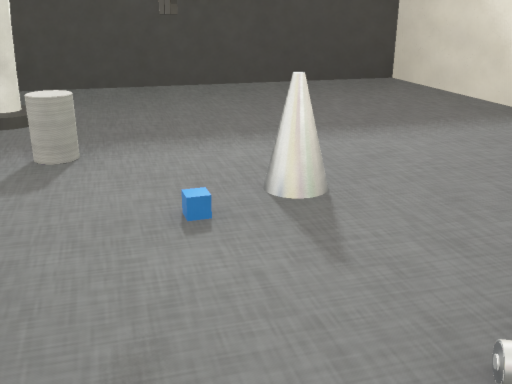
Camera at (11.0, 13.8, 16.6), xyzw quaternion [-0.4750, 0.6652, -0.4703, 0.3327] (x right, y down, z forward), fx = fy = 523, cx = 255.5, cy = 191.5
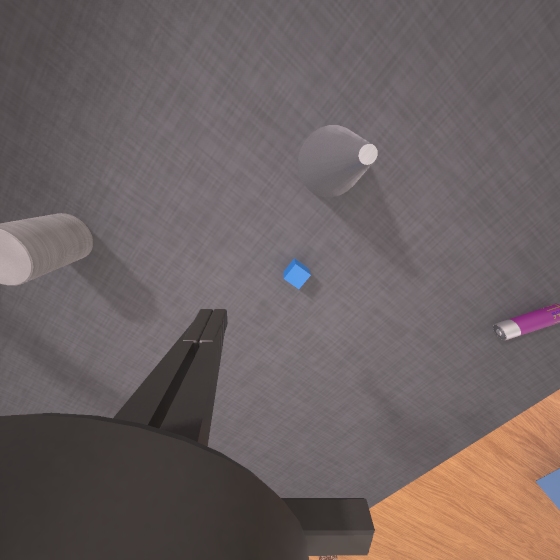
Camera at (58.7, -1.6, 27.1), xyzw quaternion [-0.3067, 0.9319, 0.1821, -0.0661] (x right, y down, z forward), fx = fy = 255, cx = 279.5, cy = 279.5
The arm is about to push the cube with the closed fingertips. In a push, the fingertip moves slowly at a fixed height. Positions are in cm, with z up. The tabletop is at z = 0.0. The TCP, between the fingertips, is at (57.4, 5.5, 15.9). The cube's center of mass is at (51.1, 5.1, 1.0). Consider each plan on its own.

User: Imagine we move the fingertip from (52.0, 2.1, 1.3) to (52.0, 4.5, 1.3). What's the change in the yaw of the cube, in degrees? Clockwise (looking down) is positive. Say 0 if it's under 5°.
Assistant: -31

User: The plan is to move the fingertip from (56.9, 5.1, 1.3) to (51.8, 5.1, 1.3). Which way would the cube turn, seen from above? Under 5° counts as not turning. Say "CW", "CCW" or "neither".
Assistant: neither

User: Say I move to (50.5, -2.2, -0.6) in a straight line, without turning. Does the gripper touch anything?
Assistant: Yes.

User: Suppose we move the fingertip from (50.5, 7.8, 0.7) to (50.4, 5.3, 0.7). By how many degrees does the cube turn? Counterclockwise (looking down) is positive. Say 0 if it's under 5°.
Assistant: 40

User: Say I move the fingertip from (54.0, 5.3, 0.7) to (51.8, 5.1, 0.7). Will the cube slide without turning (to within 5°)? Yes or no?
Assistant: Yes

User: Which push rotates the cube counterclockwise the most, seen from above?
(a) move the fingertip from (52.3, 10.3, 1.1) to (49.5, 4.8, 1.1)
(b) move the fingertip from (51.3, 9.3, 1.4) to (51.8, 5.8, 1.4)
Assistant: (a)

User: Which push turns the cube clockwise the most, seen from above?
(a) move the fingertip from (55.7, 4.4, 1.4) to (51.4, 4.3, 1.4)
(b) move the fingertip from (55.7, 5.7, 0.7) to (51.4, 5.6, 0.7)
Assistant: (a)

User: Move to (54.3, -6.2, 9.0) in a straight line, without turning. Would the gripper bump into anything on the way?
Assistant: Yes
